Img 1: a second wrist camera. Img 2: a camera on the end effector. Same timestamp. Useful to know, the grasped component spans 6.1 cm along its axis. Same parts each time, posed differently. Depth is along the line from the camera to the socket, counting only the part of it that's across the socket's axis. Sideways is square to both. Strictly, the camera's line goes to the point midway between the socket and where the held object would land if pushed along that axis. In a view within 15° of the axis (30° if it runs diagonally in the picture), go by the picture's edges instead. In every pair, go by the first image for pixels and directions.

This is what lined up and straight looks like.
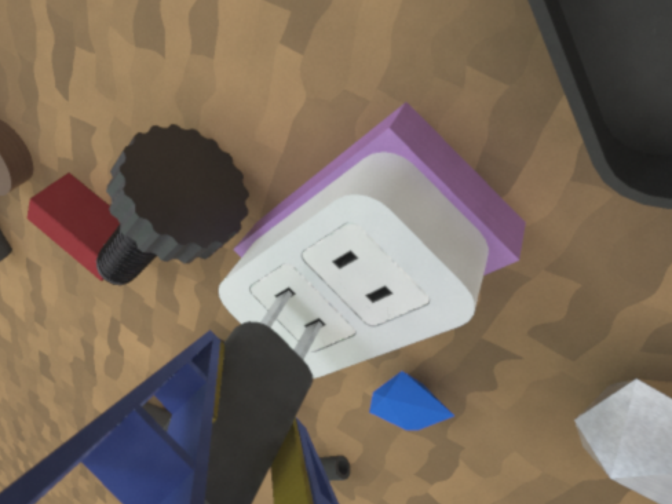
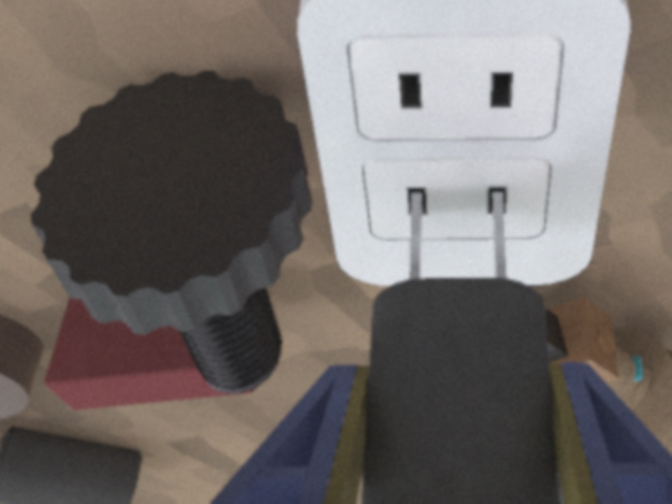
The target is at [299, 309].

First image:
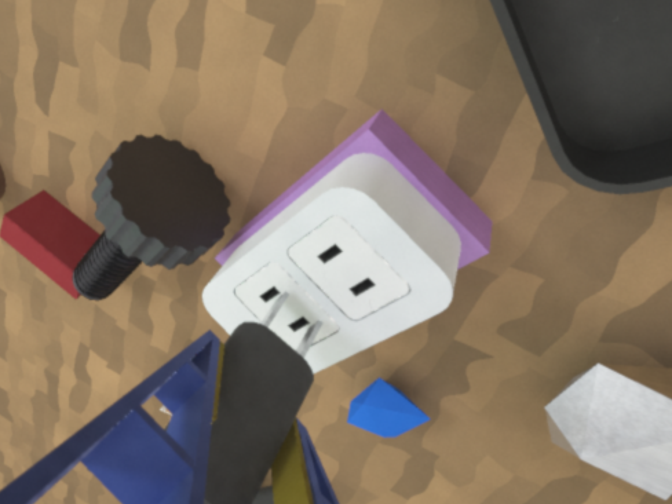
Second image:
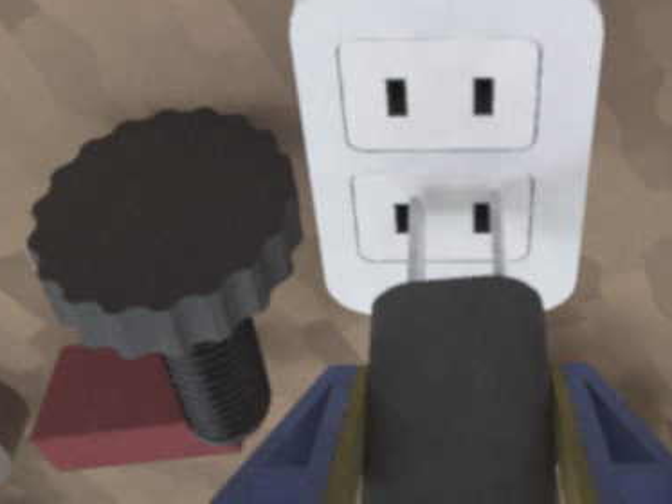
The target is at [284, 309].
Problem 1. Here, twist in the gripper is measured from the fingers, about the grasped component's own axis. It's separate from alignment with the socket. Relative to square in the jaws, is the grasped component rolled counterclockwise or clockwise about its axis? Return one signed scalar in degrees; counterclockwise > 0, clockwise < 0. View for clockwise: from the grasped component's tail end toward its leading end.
8
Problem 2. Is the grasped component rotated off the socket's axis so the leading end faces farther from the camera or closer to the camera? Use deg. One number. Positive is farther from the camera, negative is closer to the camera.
-6
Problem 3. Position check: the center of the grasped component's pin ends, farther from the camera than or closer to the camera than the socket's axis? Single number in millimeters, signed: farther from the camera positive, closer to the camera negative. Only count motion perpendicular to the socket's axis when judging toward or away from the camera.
-4
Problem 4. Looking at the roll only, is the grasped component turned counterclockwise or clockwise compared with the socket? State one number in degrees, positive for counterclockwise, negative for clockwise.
8
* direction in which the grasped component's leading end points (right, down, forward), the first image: [0.49, -0.48, 0.72]

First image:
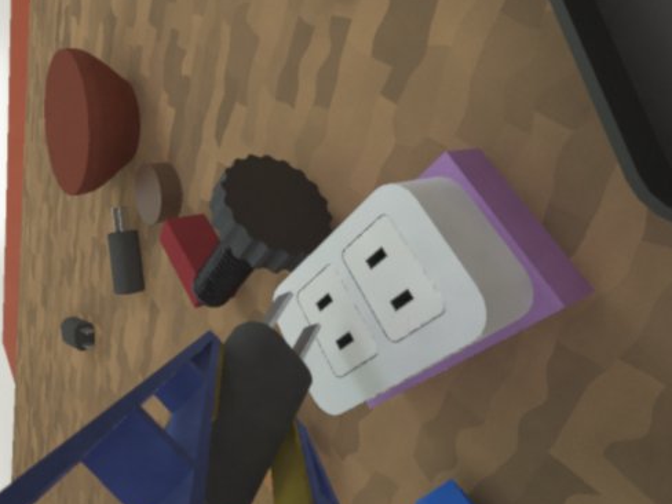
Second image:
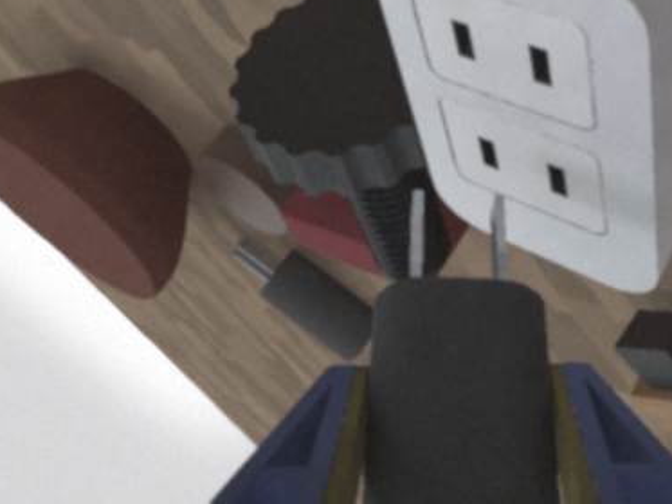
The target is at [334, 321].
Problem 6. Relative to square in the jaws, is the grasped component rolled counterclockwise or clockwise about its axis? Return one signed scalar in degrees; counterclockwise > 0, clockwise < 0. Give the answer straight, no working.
-6
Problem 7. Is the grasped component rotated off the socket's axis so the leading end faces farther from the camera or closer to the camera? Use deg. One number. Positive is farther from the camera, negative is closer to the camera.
7
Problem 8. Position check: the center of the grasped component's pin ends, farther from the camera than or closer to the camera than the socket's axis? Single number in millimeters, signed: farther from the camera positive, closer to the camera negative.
1
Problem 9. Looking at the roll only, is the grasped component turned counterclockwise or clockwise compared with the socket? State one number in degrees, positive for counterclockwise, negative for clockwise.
-15
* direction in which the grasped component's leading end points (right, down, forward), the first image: [0.49, -0.48, 0.72]

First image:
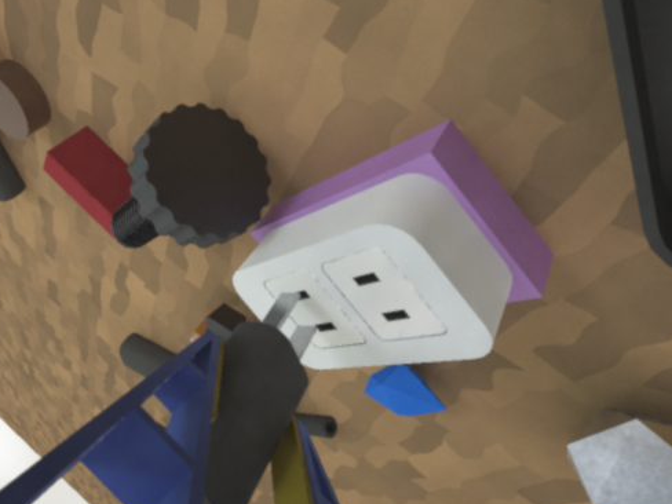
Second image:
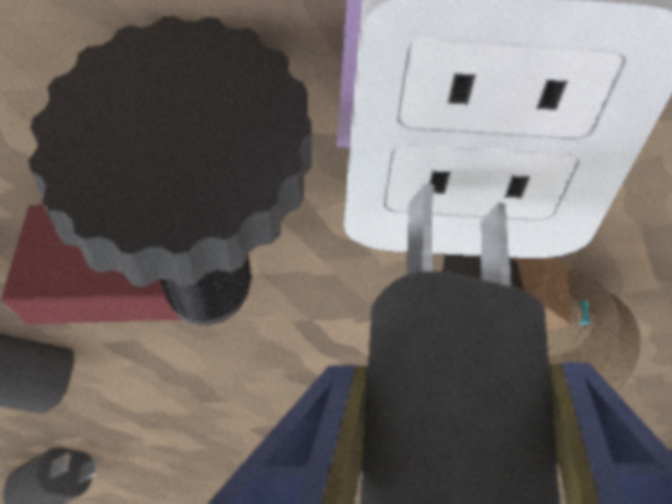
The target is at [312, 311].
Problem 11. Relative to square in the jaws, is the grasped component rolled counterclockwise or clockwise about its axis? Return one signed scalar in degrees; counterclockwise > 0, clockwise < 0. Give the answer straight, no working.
-25
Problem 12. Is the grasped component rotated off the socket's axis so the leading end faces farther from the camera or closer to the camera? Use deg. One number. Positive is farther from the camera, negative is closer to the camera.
6
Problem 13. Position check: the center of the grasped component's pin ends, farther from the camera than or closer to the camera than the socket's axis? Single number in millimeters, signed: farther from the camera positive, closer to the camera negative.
-1
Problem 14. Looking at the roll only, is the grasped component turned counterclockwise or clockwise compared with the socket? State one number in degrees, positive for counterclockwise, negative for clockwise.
-18
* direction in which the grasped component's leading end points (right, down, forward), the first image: [0.49, -0.48, 0.72]

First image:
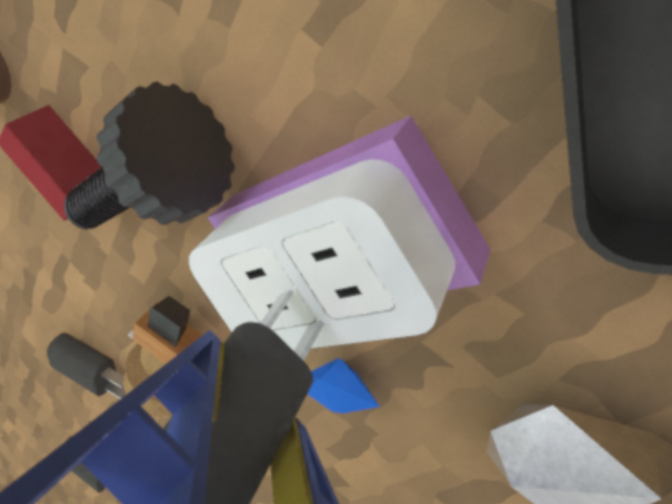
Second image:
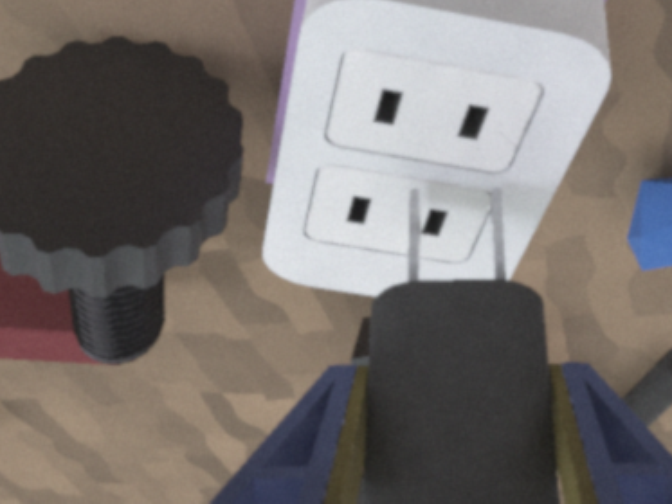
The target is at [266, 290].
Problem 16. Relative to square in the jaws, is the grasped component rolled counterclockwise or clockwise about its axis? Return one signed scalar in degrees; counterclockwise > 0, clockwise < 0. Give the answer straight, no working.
0
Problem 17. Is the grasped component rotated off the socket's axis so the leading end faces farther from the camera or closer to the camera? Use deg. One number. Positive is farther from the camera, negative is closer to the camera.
-5
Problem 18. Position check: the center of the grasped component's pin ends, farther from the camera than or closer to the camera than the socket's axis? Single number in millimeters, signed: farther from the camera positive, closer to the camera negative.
-5
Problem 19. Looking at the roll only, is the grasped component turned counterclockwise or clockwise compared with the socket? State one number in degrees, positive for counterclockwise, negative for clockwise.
13
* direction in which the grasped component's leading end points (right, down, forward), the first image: [0.51, -0.51, 0.69]
